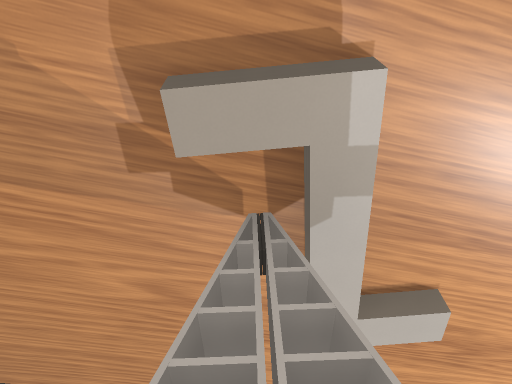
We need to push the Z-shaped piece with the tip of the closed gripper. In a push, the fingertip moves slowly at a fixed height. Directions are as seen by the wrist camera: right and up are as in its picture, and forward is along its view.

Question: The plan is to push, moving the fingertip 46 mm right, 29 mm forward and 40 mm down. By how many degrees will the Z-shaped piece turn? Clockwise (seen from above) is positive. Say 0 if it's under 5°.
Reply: -11
